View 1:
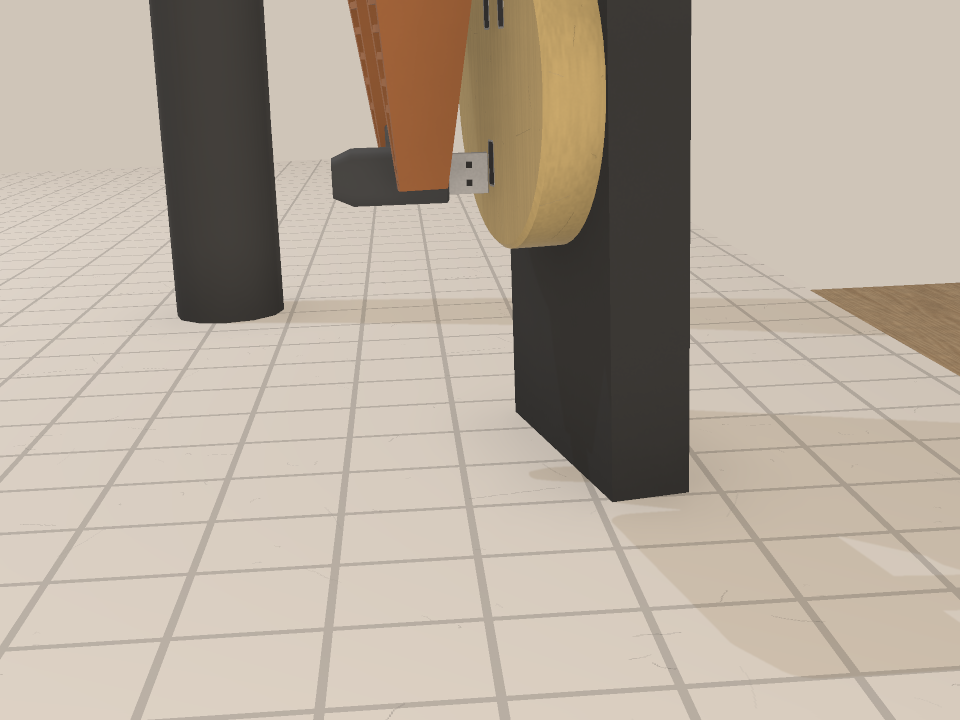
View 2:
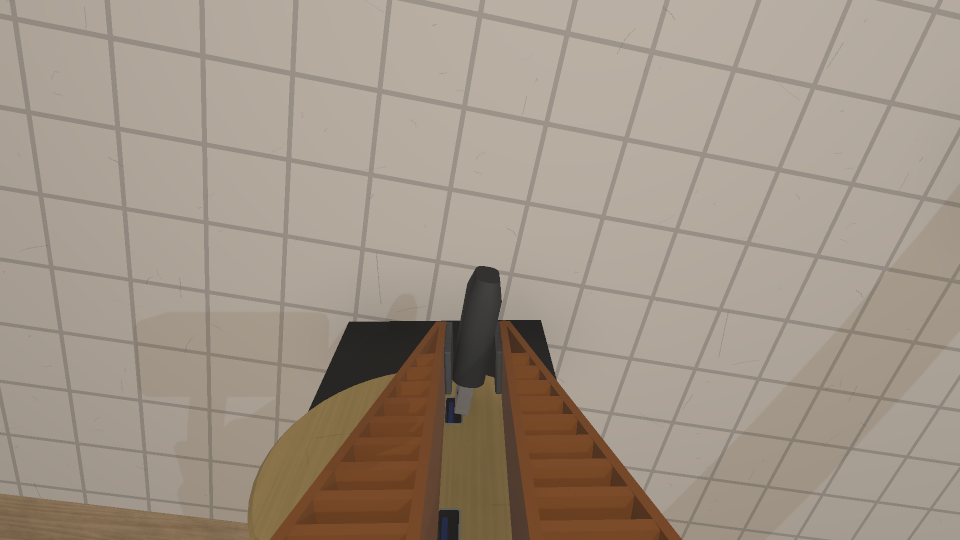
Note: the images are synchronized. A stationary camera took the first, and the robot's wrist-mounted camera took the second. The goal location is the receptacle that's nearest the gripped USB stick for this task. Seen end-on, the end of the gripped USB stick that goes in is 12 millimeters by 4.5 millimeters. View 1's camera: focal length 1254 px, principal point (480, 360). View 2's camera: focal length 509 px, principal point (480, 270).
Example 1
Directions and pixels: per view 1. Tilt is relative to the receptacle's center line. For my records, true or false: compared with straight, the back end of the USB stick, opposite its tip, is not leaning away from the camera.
False
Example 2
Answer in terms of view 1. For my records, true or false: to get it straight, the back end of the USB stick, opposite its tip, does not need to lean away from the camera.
True
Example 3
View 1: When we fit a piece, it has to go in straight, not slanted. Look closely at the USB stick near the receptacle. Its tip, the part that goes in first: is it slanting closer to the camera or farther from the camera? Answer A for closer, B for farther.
A
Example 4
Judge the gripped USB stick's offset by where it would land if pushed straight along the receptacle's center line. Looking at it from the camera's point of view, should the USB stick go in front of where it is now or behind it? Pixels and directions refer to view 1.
front
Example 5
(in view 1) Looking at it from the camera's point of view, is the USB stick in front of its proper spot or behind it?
behind
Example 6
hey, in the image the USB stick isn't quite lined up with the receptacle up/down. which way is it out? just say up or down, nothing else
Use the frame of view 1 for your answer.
down
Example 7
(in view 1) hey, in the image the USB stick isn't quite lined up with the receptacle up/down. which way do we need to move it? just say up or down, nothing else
up
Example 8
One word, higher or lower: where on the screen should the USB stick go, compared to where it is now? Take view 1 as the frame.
higher
